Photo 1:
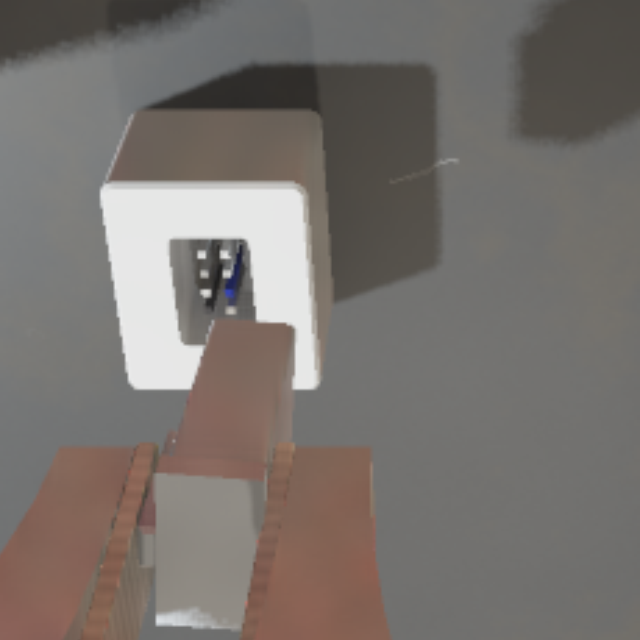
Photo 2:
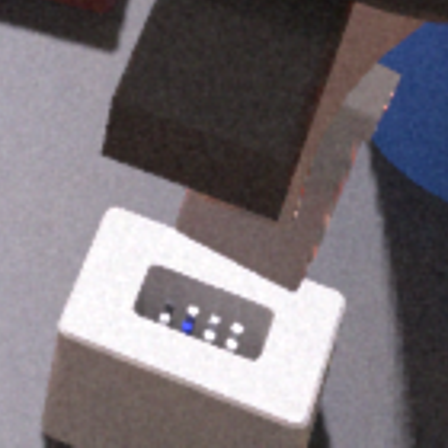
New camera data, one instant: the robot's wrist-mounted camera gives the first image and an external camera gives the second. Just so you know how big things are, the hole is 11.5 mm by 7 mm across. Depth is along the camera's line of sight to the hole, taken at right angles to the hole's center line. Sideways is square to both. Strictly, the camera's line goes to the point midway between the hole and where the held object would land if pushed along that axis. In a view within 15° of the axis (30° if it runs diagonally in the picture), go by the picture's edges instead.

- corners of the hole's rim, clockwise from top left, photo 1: (166, 237), (248, 237), (259, 346), (180, 346)
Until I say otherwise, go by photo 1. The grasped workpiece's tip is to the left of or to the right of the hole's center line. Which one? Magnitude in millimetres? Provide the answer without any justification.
5 mm right
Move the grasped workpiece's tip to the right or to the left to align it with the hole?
left
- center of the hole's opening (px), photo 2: (203, 311)
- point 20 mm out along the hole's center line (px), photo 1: (175, 440)
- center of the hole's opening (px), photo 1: (213, 293)
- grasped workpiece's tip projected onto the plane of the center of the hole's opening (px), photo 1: (276, 269)
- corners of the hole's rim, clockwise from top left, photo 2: (150, 260), (277, 309), (258, 364), (129, 312)
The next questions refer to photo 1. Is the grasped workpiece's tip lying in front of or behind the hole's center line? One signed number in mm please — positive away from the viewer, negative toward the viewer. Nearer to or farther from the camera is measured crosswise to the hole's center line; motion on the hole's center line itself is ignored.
-4
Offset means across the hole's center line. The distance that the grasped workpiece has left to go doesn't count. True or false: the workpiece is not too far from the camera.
True
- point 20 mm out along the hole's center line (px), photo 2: (239, 151)
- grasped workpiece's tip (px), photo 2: (244, 240)
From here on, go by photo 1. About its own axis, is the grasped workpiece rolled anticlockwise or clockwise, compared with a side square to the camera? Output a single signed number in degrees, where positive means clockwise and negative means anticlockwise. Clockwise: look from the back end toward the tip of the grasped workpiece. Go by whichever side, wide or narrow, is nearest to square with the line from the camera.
-11
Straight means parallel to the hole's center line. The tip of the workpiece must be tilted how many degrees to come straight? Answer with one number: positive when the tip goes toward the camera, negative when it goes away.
+5°
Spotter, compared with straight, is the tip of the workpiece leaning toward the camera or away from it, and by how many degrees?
Away from the camera, 5°
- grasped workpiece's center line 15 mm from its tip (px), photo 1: (223, 493)
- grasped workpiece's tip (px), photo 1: (252, 379)
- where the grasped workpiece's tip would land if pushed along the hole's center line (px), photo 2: (215, 366)
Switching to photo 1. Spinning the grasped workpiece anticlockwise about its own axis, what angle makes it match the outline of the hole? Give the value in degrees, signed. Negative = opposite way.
+5
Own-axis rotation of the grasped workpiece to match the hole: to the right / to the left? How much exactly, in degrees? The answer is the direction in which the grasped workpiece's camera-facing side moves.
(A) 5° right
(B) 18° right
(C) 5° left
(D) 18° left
C
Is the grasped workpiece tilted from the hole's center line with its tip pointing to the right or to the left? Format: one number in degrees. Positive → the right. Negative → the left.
+1
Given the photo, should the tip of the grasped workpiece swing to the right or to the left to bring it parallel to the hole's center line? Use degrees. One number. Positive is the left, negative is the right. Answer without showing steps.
+1
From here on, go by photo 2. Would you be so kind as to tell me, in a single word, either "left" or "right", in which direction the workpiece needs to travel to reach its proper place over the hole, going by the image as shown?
left
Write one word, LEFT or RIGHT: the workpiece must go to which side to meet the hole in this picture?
LEFT
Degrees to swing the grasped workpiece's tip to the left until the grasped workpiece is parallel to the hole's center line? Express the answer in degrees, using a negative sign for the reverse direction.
-5
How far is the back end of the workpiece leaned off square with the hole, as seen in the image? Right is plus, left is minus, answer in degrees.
5°
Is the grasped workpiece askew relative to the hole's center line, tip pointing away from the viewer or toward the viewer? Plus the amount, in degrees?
0°
